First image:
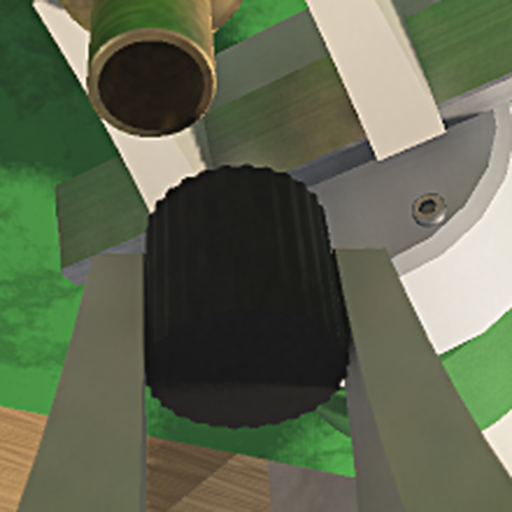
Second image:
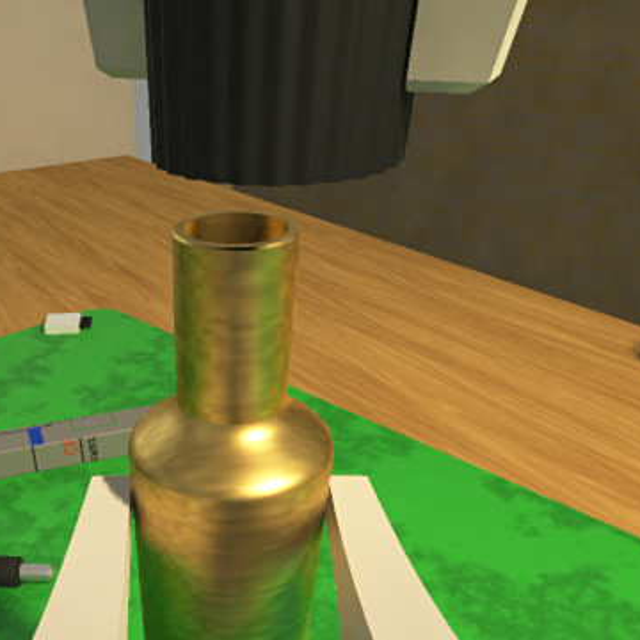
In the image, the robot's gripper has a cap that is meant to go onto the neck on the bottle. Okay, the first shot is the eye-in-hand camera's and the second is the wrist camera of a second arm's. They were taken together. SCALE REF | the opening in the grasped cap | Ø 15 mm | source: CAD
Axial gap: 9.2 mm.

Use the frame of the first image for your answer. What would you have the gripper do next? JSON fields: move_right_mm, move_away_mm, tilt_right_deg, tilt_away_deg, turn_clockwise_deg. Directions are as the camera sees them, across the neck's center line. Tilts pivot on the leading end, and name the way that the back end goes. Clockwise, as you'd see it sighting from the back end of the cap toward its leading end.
{"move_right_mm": -7.9, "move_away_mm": -12.2, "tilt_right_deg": 0, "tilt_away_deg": 0, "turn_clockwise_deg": 0}

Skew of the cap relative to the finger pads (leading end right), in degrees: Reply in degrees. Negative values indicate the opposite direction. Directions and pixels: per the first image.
0
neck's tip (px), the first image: (151, 87)
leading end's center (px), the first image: (235, 234)
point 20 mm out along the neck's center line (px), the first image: (151, 227)
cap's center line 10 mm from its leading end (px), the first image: (241, 307)
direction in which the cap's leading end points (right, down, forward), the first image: [0.00, -0.79, 0.61]
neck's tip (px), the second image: (235, 227)
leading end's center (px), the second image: (275, 155)
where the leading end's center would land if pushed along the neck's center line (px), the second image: (268, 277)
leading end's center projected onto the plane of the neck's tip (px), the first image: (230, 175)
